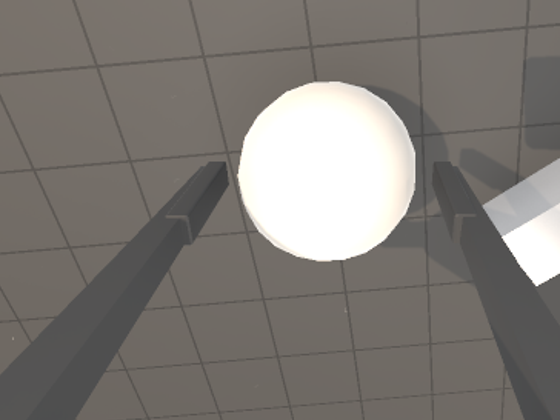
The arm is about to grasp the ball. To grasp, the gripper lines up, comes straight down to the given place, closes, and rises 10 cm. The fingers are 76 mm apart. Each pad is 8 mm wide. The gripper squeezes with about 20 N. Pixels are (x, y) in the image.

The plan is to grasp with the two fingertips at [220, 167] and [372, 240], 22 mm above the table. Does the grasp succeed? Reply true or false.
false
